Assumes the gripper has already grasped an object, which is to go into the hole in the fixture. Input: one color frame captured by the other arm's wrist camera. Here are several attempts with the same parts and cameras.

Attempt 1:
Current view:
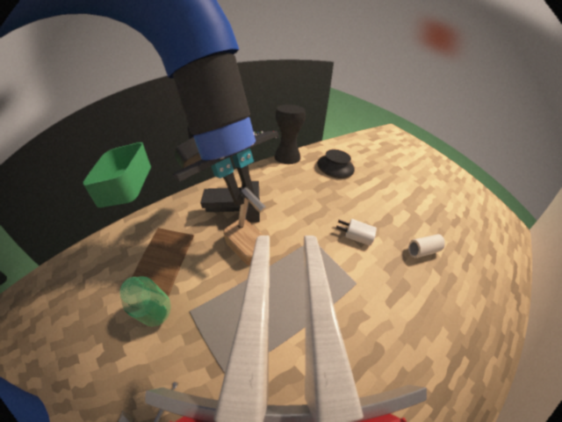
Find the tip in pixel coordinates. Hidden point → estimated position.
(241, 224)

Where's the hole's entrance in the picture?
(240, 225)

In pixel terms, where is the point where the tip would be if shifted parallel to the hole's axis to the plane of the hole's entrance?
(241, 225)

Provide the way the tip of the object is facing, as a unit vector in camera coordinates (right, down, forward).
[-0.24, 0.50, 0.83]

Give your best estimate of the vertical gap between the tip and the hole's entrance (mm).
1 mm

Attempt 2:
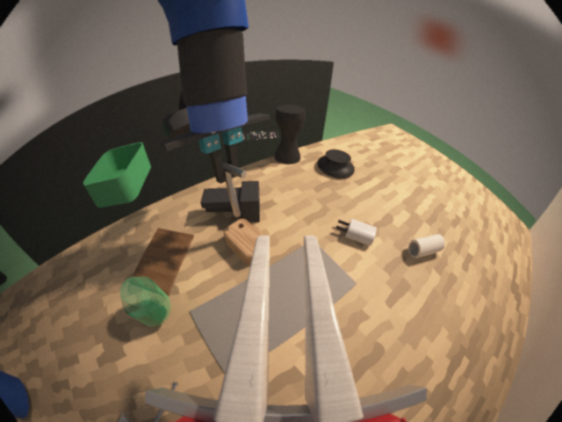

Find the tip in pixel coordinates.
(237, 214)

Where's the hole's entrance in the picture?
(240, 225)

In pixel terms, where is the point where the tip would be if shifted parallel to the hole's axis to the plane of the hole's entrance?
(239, 224)

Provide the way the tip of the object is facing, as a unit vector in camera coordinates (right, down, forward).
[0.03, 0.69, 0.73]

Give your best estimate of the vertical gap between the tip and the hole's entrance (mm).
20 mm

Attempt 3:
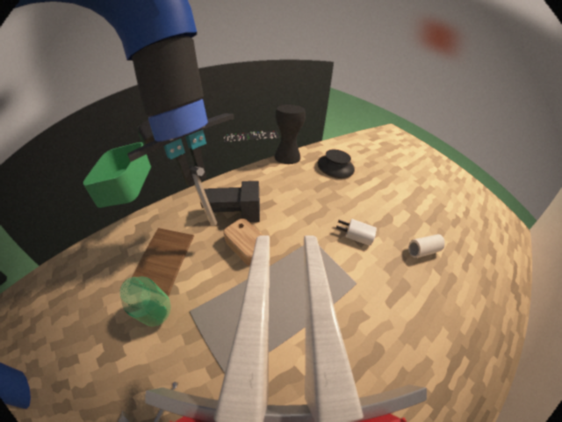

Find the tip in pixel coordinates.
(214, 224)

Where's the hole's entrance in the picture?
(240, 225)

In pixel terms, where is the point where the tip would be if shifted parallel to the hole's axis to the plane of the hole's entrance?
(217, 235)

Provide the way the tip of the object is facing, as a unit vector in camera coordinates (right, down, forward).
[0.19, 0.84, 0.51]

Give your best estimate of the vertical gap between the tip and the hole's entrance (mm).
22 mm

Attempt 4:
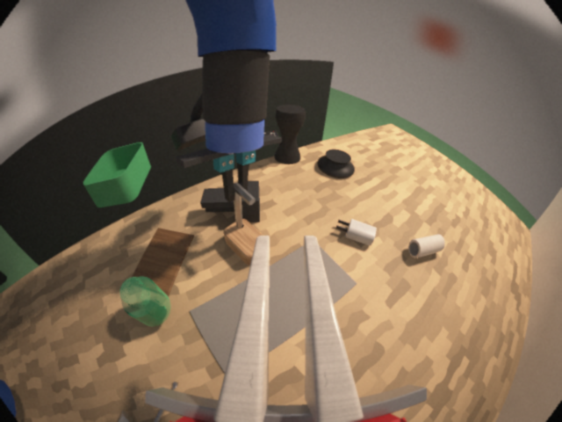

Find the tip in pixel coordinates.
(239, 225)

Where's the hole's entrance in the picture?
(240, 225)

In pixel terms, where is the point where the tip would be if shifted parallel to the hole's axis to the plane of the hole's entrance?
(239, 226)

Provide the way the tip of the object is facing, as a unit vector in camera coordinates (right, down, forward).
[-0.12, 0.61, 0.79]

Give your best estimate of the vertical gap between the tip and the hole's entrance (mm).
1 mm

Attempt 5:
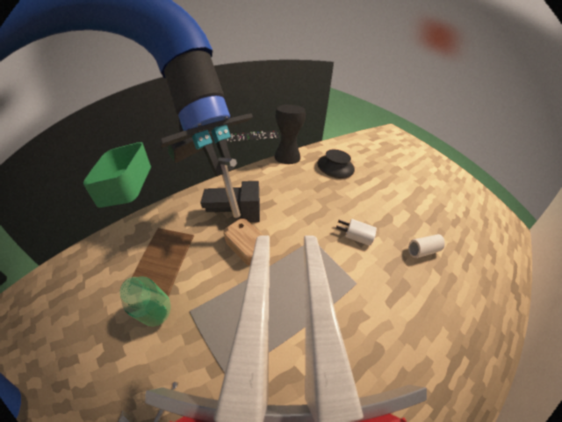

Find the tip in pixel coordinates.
(237, 216)

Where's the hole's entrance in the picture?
(240, 225)

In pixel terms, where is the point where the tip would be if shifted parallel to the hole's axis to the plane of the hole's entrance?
(238, 225)

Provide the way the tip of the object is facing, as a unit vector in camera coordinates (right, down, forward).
[0.15, 0.86, 0.48]

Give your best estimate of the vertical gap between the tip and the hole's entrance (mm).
19 mm

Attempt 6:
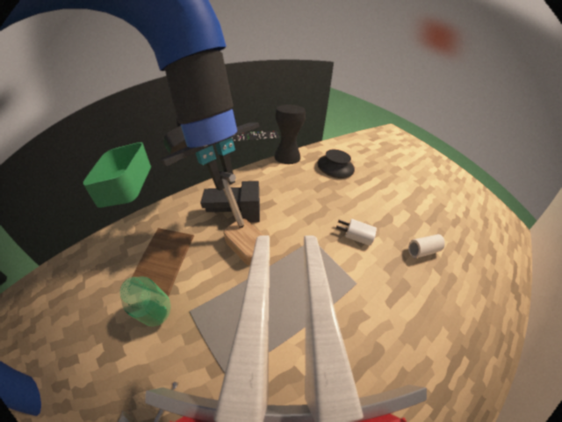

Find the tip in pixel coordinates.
(241, 224)

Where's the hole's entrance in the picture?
(240, 225)

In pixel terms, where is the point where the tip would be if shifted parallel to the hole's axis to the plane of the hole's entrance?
(241, 226)

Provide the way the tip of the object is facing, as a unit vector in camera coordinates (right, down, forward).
[0.22, 0.82, 0.54]

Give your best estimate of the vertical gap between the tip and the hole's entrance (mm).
4 mm

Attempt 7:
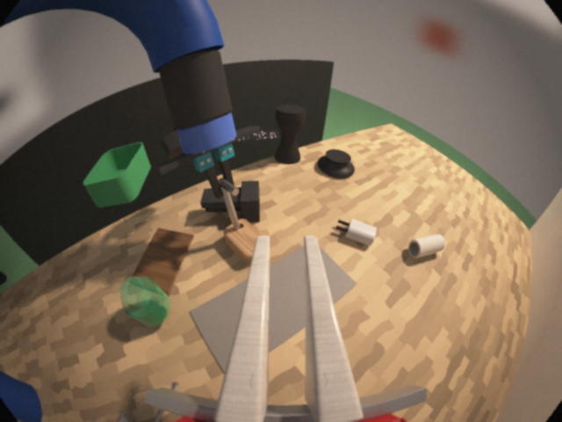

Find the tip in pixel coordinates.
(237, 227)

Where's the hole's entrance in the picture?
(240, 225)

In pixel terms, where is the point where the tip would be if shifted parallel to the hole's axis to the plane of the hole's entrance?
(237, 228)

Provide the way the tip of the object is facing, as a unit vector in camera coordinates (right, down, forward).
[0.08, 0.71, 0.70]

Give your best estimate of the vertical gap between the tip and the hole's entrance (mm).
2 mm

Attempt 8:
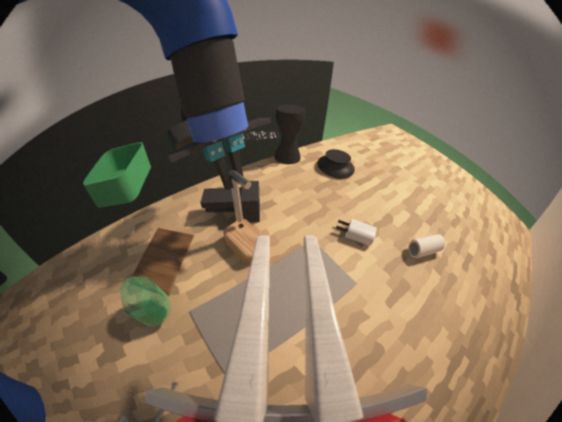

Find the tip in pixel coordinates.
(239, 220)

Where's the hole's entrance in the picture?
(240, 225)

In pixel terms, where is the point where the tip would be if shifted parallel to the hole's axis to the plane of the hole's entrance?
(240, 225)

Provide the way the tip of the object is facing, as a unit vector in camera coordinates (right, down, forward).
[-0.04, 0.69, 0.72]

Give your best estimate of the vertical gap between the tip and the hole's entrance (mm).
12 mm
